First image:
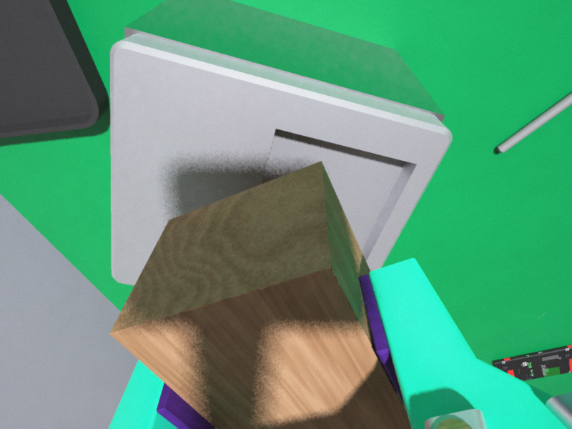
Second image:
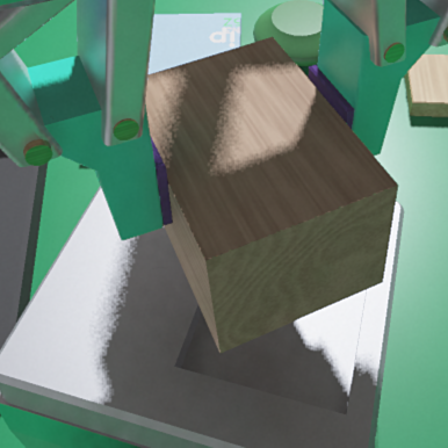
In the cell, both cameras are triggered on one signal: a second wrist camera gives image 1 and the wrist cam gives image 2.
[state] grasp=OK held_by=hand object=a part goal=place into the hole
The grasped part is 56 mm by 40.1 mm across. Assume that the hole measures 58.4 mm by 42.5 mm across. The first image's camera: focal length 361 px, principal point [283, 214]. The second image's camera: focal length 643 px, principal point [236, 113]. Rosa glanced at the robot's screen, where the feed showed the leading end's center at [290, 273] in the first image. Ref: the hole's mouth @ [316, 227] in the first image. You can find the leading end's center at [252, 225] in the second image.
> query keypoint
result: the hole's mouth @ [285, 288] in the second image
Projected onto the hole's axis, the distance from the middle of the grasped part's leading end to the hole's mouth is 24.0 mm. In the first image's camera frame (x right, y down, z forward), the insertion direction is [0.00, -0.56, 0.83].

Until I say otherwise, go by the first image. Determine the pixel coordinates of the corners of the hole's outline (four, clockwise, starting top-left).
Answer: [275, 128], [416, 164], [346, 298], [236, 277]
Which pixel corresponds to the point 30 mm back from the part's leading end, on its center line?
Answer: [285, 379]
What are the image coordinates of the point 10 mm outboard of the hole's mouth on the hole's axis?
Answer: [319, 246]
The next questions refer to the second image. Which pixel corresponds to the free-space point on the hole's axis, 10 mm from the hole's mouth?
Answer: [286, 266]
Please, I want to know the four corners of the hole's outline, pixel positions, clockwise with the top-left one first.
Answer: [240, 194], [377, 223], [346, 414], [174, 366]
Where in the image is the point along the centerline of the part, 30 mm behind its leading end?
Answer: [245, 139]
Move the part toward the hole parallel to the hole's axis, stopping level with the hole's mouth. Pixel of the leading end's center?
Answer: [251, 281]
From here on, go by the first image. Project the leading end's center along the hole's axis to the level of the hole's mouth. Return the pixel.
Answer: [289, 222]
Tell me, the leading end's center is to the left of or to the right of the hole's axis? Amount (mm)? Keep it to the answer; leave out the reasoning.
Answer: Left, 8.9 mm
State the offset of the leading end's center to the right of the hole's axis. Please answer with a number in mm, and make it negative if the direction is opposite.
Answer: -8.9
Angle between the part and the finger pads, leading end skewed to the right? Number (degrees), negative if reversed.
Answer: 3
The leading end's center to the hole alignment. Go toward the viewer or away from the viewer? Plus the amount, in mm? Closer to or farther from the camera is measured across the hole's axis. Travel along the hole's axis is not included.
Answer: Away, 2.9 mm
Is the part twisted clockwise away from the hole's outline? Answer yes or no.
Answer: No
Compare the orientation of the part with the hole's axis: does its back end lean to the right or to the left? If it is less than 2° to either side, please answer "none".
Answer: Left
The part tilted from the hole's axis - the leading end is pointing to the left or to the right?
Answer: Right
